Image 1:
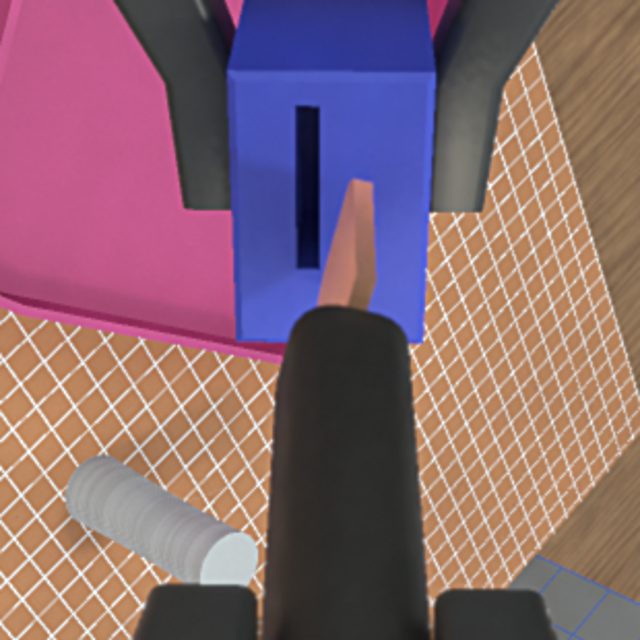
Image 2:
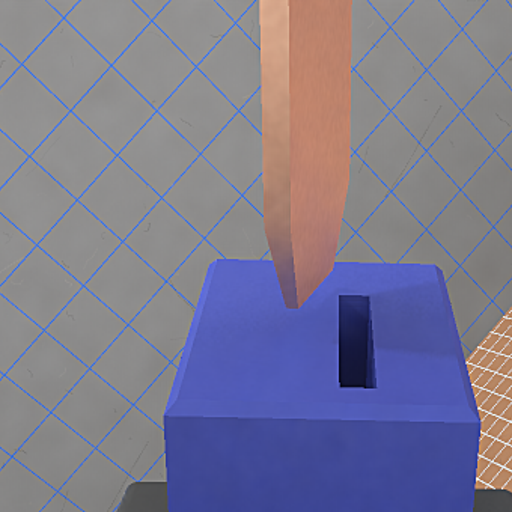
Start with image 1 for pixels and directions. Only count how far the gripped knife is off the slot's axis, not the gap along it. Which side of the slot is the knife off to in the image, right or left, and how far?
Right, 4.4 mm

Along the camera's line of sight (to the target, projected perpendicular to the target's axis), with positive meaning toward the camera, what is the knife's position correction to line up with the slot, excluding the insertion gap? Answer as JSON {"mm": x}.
{"mm": 3.6}

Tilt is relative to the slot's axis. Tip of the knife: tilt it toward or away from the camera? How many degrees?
Away, 3°

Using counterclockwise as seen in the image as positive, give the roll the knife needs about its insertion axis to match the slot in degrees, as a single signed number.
14
